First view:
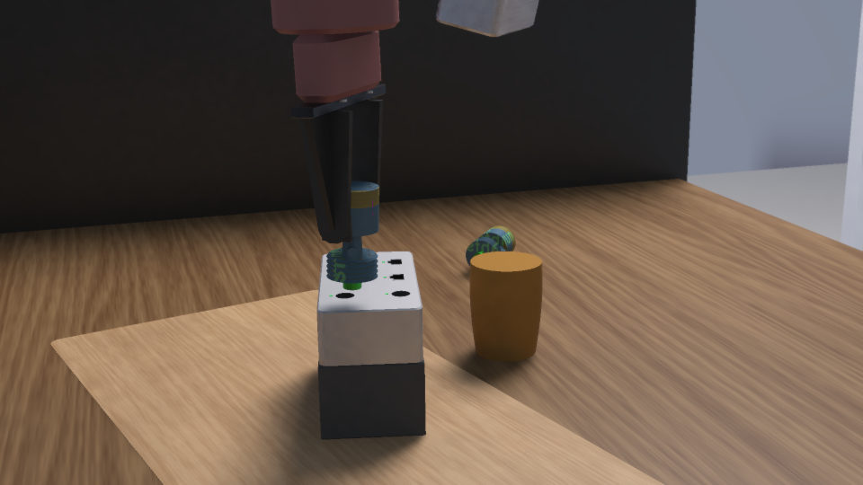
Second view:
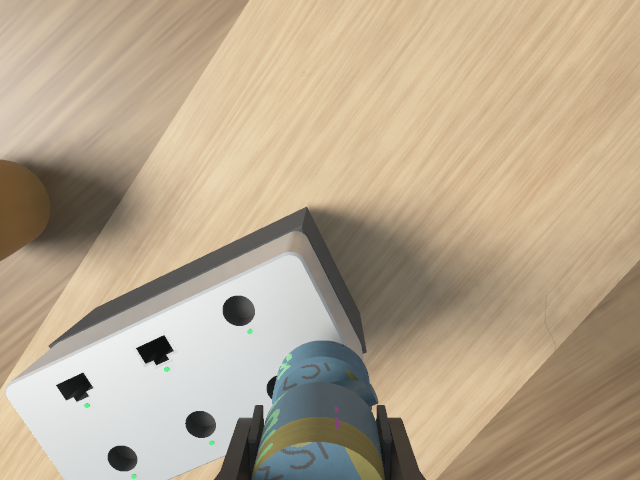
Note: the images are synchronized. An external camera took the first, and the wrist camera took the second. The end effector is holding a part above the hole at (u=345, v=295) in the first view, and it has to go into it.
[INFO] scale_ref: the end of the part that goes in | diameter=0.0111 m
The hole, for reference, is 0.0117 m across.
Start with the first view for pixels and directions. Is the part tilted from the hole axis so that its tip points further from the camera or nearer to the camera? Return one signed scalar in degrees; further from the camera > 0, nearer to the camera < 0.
0
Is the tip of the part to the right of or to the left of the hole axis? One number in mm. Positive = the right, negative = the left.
4.5
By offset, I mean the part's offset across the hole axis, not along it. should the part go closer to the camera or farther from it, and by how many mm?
farther from the camera, 19.4 mm
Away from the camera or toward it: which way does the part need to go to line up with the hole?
away
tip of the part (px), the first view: (352, 287)
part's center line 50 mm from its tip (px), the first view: (352, 205)
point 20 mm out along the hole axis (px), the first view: (343, 264)
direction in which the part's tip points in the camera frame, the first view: [-0.02, 0.96, 0.26]
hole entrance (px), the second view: (282, 389)
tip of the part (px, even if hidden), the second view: (323, 373)
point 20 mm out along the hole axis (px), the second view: (276, 421)
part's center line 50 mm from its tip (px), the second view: (319, 469)
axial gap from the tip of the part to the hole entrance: 11.2 mm
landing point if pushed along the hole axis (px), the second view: (323, 357)
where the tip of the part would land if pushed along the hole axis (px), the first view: (352, 305)
